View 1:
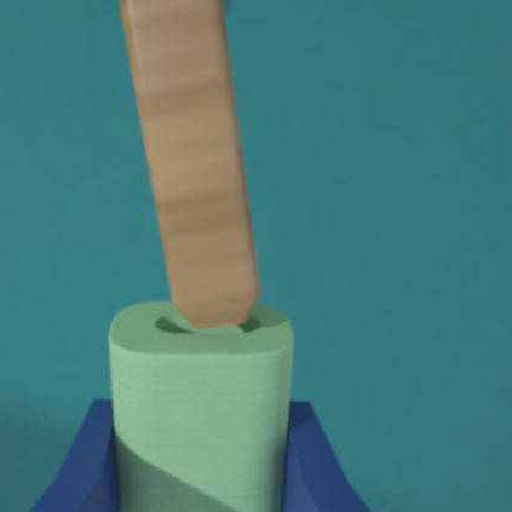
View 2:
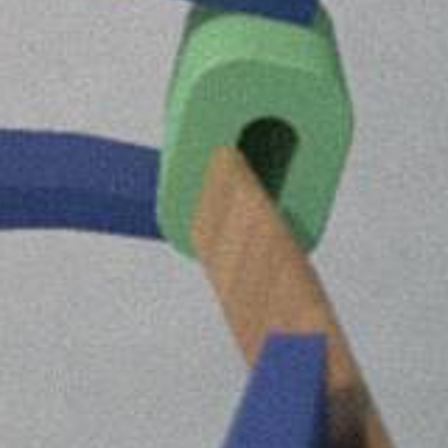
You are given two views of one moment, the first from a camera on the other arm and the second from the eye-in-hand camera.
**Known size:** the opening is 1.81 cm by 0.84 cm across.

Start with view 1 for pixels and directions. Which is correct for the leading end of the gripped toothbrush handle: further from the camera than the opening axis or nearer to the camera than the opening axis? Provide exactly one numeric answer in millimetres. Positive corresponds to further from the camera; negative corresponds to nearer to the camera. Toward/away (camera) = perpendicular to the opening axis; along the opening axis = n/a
-5.8
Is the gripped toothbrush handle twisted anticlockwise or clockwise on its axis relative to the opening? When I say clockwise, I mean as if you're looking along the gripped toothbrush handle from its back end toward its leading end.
clockwise
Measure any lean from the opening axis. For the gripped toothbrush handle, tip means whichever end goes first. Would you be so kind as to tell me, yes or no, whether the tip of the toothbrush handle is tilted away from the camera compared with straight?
No
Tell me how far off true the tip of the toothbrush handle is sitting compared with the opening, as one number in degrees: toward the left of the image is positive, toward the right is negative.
-9°
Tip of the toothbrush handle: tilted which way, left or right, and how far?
9° to the right
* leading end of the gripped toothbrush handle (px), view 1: (220, 324)
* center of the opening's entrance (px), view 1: (207, 323)
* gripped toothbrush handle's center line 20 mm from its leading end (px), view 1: (201, 199)
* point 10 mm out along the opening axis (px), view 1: (207, 267)
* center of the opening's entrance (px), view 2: (259, 178)
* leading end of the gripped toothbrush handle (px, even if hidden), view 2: (212, 189)
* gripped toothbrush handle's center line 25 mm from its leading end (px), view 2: (243, 248)
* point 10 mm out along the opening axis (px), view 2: (261, 209)
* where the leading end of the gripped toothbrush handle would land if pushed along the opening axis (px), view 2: (212, 182)
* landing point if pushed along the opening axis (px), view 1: (220, 337)
